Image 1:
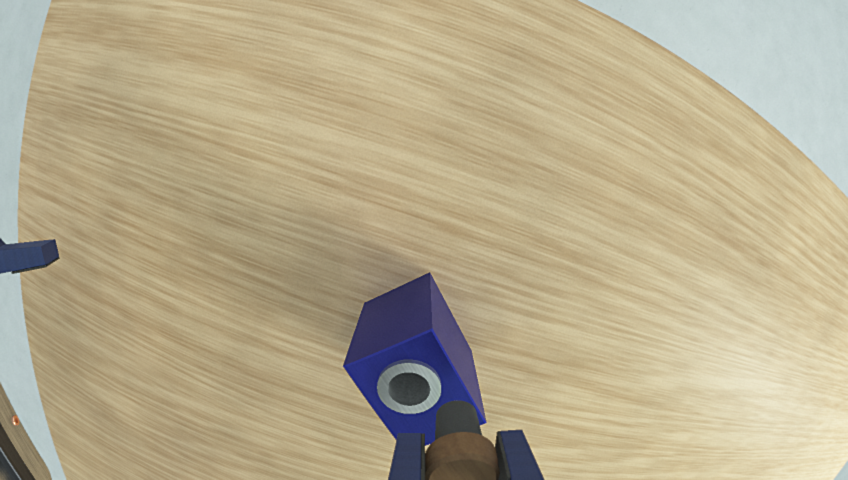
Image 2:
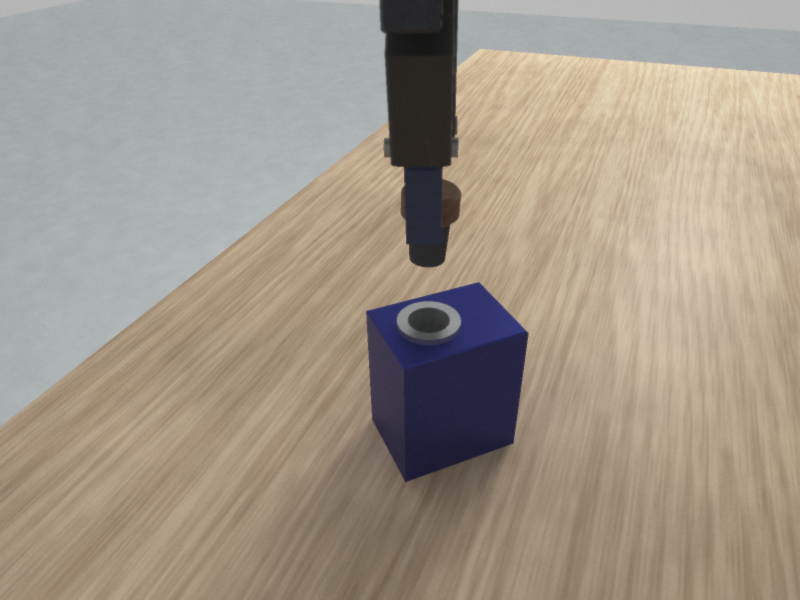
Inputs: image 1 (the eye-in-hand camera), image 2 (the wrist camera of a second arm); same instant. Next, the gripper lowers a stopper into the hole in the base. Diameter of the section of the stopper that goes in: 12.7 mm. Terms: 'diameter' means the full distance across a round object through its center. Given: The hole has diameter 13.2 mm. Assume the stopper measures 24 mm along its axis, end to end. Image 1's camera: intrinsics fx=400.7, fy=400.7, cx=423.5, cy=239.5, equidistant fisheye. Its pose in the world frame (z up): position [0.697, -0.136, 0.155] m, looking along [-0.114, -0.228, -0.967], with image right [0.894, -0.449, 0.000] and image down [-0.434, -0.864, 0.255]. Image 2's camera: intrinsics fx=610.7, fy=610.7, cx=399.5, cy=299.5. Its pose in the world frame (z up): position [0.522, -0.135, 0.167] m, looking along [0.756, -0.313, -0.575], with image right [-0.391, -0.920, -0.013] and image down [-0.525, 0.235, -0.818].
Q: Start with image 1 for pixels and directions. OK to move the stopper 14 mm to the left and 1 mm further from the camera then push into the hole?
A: Not yet. Swing the stopper's back end 2° nearer to the camera, pivoting on its tip. Then make that move, and push it straight in.
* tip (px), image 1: [456, 415]
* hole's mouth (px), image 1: [409, 389]
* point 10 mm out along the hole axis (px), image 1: [408, 409]
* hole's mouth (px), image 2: [428, 319]
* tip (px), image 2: [427, 258]
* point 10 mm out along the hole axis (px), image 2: [429, 293]
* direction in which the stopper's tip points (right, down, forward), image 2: [-0.03, 0.82, 0.58]
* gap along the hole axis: 14 mm
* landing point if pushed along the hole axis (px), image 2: [426, 294]
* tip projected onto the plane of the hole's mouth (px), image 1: [453, 386]
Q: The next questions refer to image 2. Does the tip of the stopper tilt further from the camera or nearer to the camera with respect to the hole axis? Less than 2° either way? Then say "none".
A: none
